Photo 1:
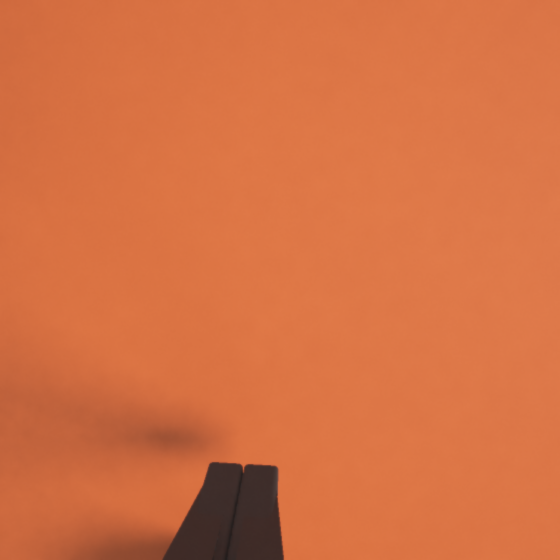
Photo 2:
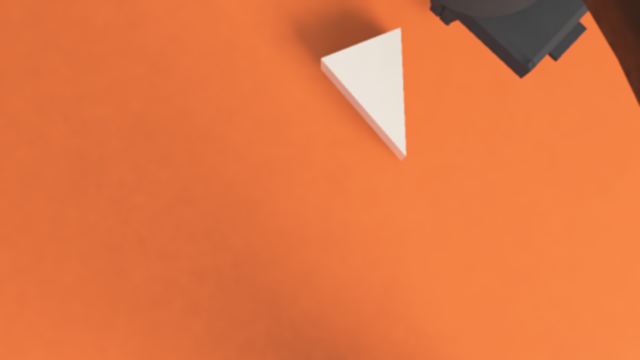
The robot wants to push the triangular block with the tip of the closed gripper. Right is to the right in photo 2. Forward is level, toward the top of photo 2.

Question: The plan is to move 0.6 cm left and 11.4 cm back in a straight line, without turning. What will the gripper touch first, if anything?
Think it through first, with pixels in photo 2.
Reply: Path of the gripper's tip: [444, 11] to [434, 206]
Height above the table: 1.3 cm to 1.3 cm
Nothing is in the way.
Answer: Nothing
